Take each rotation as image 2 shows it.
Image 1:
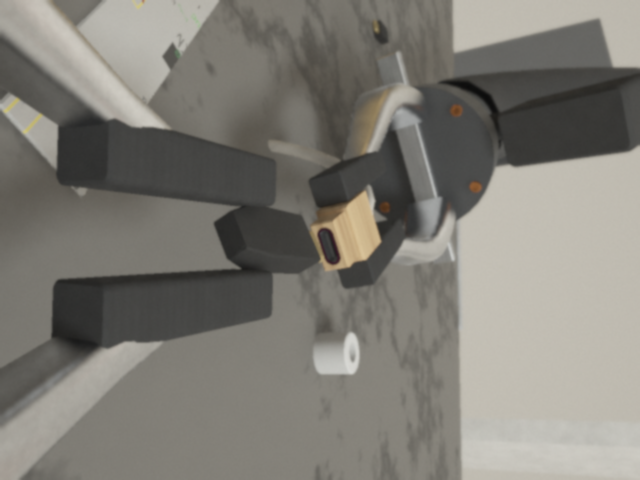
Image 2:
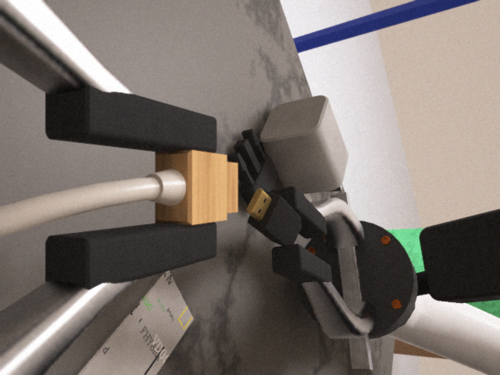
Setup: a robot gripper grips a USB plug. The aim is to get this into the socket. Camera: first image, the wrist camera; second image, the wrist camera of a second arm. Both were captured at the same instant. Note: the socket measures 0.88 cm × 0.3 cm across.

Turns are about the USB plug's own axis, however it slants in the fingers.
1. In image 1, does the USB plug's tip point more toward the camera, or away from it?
Away
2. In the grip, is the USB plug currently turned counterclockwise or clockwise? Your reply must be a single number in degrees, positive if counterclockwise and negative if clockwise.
-30
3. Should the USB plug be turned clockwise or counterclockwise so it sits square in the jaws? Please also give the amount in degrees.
Counterclockwise, 30°
